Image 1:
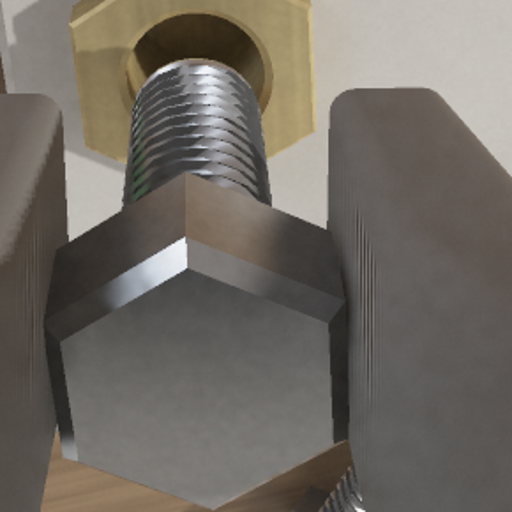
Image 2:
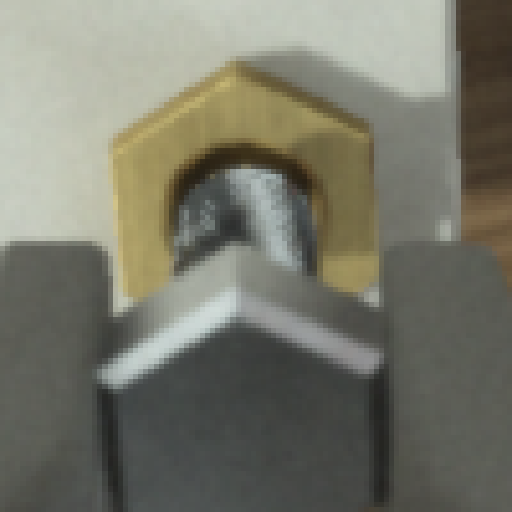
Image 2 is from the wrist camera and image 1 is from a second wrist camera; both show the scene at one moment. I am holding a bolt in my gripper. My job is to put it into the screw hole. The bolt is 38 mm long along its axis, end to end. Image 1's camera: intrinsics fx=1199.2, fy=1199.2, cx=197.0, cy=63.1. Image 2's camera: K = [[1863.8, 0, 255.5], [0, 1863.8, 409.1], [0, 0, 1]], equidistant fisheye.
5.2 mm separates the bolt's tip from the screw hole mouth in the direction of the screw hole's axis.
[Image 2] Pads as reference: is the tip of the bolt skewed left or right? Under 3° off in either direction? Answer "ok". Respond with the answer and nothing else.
ok

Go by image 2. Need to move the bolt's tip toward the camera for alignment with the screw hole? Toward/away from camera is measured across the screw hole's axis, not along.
no

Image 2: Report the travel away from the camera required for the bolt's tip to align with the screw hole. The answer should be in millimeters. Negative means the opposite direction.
1.0
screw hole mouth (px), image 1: [195, 80]
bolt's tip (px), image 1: [195, 114]
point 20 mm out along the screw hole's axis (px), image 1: [197, 187]
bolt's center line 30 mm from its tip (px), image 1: [198, 312]
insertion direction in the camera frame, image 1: [-0.01, -0.41, 0.91]
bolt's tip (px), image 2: [245, 230]
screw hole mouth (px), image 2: [245, 219]
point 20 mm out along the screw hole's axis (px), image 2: [245, 313]
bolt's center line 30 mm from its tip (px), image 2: [245, 389]
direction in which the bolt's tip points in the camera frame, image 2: [0.00, -0.45, 0.89]
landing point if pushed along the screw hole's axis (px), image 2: [245, 208]
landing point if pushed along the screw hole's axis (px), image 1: [195, 89]
